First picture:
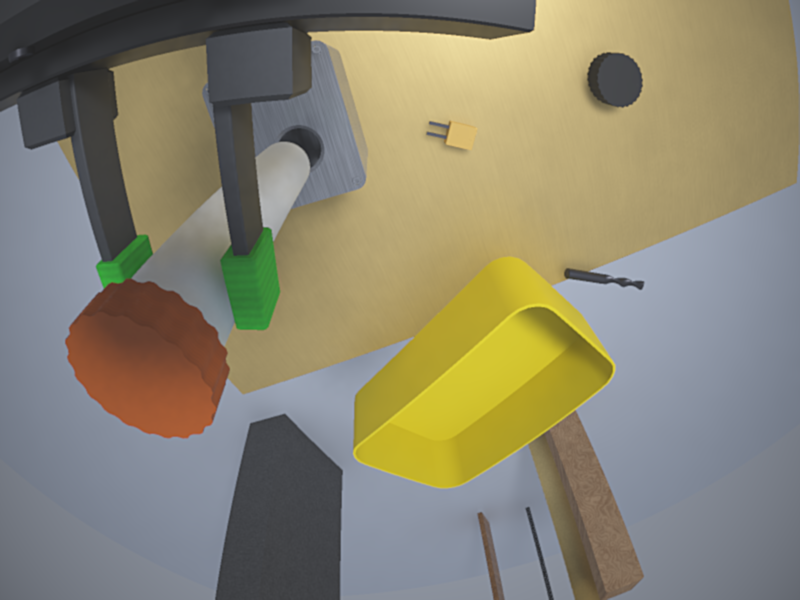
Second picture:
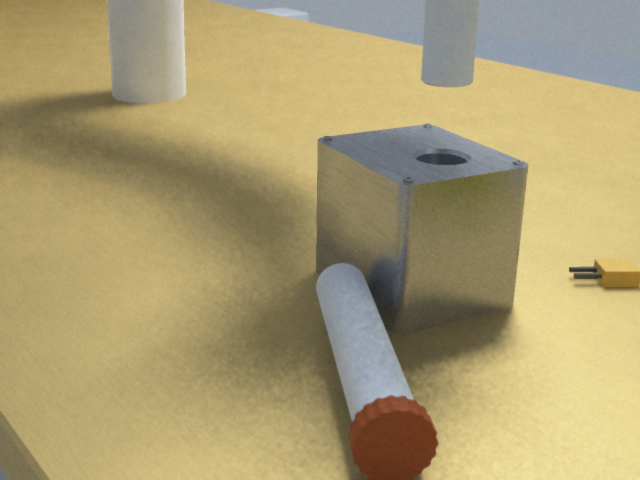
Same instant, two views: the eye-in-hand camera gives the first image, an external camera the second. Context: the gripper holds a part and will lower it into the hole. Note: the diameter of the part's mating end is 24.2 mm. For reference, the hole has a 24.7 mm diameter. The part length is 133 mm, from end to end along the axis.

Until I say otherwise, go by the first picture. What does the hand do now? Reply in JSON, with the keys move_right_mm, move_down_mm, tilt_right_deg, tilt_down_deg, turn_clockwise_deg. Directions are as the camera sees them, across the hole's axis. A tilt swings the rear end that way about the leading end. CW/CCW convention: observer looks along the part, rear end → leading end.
{"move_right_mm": 0.0, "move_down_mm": 0.0, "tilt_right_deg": 0, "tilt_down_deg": 0, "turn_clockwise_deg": 0}
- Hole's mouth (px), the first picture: (298, 150)
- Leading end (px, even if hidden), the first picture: (284, 167)
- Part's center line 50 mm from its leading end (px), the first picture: (253, 204)
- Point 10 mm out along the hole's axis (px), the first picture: (295, 154)
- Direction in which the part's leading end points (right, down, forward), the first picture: [-0.06, -0.56, 0.82]
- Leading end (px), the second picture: (446, 82)
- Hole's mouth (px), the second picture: (441, 156)
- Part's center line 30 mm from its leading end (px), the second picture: (451, 17)
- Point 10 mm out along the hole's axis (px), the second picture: (442, 136)
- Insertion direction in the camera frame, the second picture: [-0.02, 0.93, 0.38]
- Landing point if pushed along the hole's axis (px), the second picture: (441, 156)
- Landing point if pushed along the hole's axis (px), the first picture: (298, 150)
